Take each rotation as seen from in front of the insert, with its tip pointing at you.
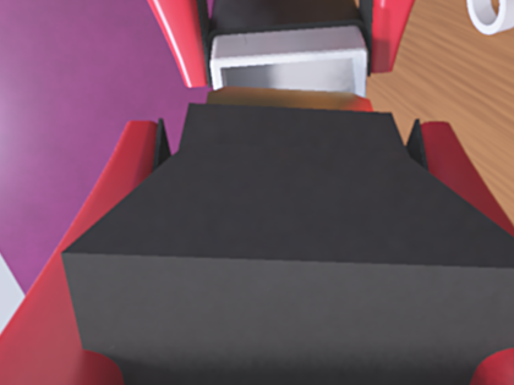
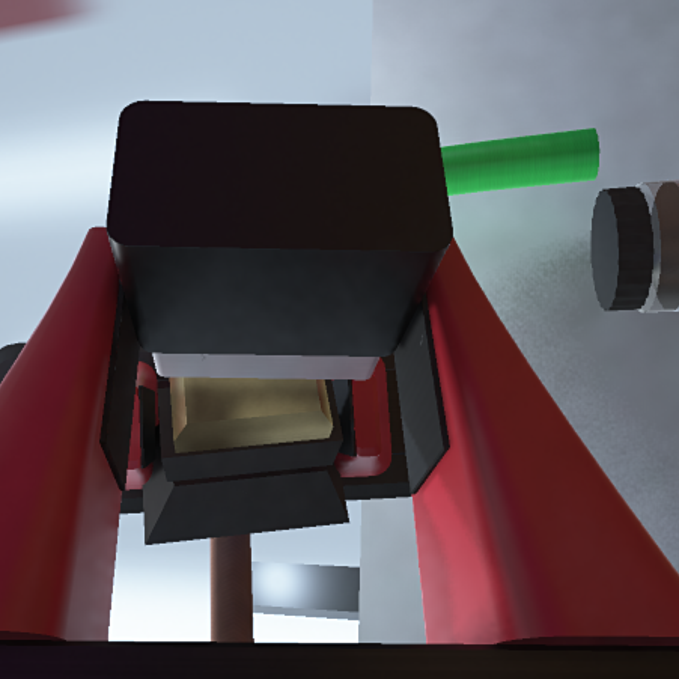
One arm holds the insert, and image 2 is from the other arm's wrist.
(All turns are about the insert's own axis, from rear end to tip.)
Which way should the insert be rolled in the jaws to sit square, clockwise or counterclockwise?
Clockwise
